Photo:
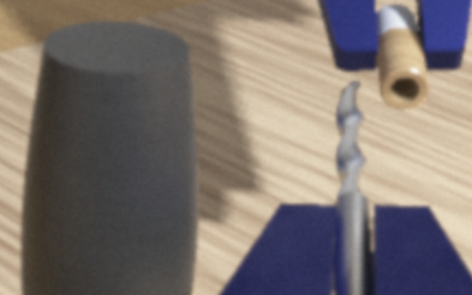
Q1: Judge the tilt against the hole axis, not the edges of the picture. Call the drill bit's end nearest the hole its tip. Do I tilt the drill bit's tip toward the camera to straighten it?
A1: Yes.
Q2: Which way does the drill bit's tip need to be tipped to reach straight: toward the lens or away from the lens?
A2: Toward the lens, by 2°.
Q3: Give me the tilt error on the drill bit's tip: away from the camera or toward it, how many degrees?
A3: Away from the camera, 2°
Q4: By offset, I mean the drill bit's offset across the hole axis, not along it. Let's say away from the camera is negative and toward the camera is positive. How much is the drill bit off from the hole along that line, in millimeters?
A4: +2 mm
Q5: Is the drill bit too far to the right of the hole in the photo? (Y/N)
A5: N
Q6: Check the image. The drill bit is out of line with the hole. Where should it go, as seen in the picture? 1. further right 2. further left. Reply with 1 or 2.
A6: 1
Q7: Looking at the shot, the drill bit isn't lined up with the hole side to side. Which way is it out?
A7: Left
